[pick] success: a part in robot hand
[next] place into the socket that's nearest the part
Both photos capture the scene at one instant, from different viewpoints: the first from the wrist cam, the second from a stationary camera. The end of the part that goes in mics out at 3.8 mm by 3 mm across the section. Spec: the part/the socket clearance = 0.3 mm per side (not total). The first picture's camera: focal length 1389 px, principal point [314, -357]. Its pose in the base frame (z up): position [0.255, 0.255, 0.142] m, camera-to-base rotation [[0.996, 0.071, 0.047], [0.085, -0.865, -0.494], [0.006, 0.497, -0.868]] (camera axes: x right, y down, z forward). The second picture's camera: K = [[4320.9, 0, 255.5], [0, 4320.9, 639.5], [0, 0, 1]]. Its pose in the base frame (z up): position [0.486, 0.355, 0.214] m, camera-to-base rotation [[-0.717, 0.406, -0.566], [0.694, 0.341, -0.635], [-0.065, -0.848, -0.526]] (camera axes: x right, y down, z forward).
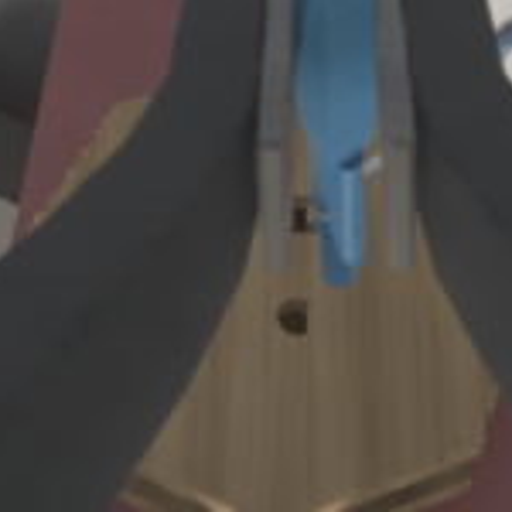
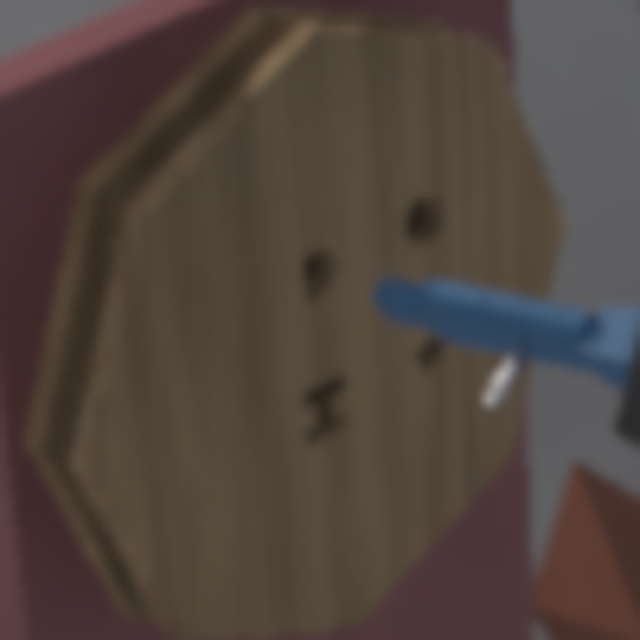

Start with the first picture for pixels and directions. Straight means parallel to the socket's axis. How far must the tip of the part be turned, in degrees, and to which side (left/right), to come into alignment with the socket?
5 degrees, left
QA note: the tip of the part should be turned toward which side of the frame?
Left
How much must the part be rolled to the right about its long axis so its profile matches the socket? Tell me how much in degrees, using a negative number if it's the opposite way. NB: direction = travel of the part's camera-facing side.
-32
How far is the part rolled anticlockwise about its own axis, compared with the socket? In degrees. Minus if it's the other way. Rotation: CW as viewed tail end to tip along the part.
32
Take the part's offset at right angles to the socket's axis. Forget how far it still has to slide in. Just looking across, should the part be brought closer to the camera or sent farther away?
farther away
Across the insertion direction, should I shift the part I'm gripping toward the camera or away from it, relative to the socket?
I should shift it away from the camera.
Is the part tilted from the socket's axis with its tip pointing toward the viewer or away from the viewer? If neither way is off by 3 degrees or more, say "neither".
Away
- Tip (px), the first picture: [339, 272]
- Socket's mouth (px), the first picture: [297, 316]
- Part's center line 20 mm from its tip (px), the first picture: [337, 153]
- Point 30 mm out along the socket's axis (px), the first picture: [321, 122]
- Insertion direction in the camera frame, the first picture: [-0.09, 0.87, 0.49]
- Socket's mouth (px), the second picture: [316, 274]
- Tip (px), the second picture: [385, 299]
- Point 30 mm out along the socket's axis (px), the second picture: [582, 383]
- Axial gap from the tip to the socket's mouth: 1.2 cm
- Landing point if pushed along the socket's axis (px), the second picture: [285, 259]
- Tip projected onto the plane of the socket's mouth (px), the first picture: [329, 342]
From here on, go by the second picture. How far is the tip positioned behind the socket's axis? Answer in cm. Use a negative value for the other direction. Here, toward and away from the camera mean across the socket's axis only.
-0.4
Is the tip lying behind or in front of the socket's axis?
In front
